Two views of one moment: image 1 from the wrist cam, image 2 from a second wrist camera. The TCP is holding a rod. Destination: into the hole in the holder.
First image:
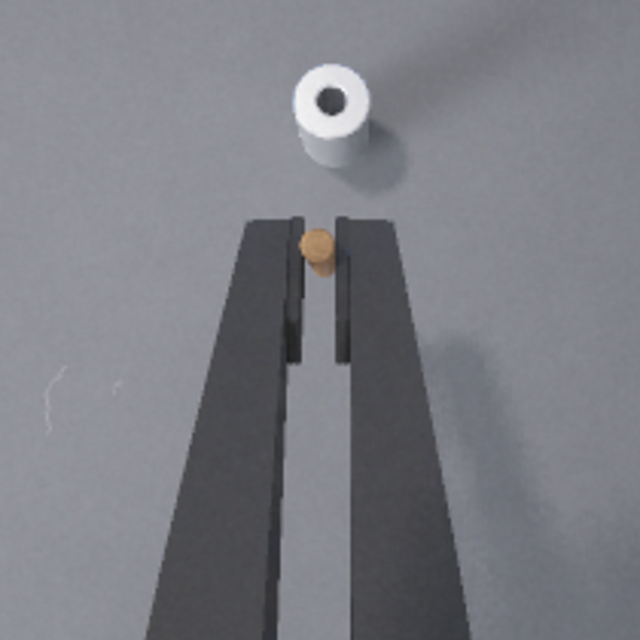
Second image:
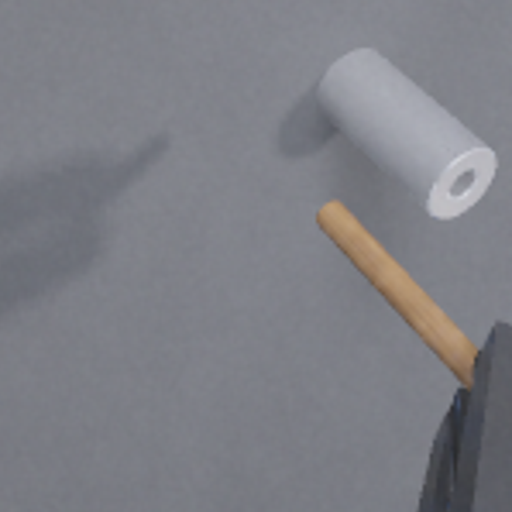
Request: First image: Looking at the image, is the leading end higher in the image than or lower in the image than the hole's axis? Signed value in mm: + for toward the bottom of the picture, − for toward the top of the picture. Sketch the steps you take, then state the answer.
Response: Leading end at (324, 264), hole at (331, 100)
Gap along the axis ≈ 1.4 mm
Pushed straight in, it lands at (324, 265)
Its miss has a component of 165.5 px toward the bottom of the picture
Scale that way ≈ 5.43 px/mm
Offset = 165.5 / 5.43 = 30.5 mm
Answer: +30.5
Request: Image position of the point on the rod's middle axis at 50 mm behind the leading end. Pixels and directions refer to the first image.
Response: (318, 245)
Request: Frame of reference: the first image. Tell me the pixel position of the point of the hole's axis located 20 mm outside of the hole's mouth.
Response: (328, 71)
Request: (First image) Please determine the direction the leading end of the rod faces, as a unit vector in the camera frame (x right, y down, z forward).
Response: [0.00, 0.04, 1.00]
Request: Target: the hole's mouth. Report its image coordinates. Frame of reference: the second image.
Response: (464, 185)
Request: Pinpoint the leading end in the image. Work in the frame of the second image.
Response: (328, 212)
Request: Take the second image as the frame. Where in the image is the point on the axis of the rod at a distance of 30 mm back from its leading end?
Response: (459, 355)
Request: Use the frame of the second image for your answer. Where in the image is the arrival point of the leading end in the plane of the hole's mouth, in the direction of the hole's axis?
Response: (322, 206)
